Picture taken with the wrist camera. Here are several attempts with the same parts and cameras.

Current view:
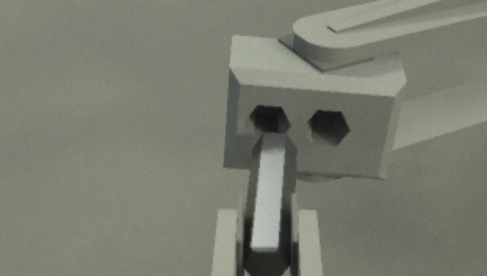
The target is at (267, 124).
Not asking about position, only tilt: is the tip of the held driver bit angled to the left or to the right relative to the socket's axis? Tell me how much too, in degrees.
3 degrees right
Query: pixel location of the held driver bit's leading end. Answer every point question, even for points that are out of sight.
(275, 147)
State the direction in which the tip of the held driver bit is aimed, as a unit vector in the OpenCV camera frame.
[0.05, -0.68, 0.73]
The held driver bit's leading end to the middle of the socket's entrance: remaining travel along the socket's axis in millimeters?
3.0 mm

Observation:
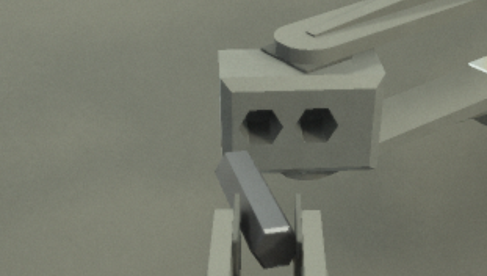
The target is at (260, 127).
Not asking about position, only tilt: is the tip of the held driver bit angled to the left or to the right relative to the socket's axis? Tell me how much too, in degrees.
10 degrees left
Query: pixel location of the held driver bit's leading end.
(235, 168)
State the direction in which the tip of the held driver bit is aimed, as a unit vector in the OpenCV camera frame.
[-0.25, -0.48, 0.84]
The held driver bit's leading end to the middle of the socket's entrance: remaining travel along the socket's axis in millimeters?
12.1 mm

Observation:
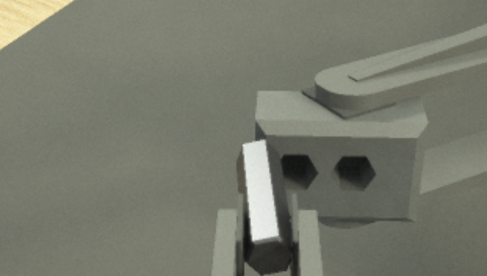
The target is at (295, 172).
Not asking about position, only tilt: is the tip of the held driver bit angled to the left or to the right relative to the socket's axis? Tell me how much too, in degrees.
6 degrees left
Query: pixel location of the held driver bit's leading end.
(257, 157)
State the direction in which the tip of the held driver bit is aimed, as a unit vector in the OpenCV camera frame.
[-0.08, -0.59, 0.81]
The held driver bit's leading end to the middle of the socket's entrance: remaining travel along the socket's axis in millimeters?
1.2 mm

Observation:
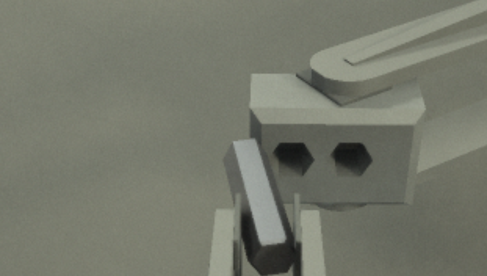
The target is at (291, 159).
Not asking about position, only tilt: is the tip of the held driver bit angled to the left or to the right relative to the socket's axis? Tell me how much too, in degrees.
10 degrees left
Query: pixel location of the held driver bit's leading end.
(244, 155)
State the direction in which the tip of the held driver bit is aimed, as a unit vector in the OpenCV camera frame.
[-0.18, -0.60, 0.78]
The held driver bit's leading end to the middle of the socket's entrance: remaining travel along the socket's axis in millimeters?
0.9 mm

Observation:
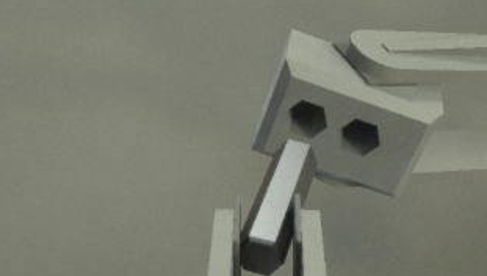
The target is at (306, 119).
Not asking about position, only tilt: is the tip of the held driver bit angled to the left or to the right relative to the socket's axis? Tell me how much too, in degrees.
7 degrees right
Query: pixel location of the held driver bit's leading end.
(296, 156)
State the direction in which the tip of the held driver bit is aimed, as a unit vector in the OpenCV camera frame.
[0.21, -0.59, 0.78]
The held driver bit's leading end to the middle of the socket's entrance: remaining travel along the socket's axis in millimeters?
11.3 mm

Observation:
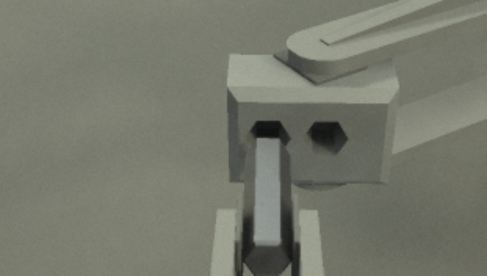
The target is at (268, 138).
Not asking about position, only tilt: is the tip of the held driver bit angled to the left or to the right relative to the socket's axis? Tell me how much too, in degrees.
0 degrees
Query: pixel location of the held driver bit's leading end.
(267, 153)
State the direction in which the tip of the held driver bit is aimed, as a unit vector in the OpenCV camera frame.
[-0.01, -0.62, 0.78]
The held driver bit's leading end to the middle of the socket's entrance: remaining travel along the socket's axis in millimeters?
6.0 mm

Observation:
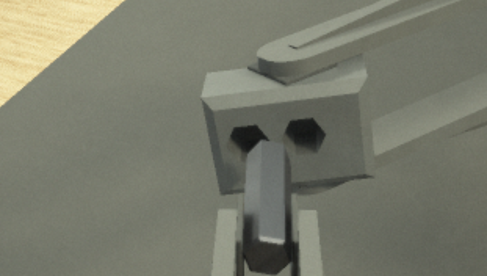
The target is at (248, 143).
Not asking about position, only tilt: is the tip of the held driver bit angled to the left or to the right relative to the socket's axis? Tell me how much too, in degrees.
1 degree left
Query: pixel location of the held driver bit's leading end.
(269, 157)
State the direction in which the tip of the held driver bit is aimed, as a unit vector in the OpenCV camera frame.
[0.00, -0.59, 0.81]
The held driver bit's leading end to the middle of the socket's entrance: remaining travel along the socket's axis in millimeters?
9.5 mm

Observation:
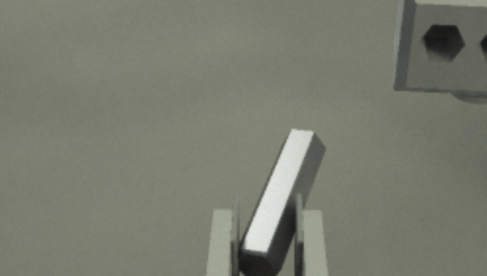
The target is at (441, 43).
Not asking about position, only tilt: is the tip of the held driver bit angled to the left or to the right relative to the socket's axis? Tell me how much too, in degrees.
12 degrees right
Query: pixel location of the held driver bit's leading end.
(304, 144)
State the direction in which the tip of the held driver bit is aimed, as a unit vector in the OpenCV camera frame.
[0.27, -0.70, 0.65]
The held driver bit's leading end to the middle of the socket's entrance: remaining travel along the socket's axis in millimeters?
20.2 mm
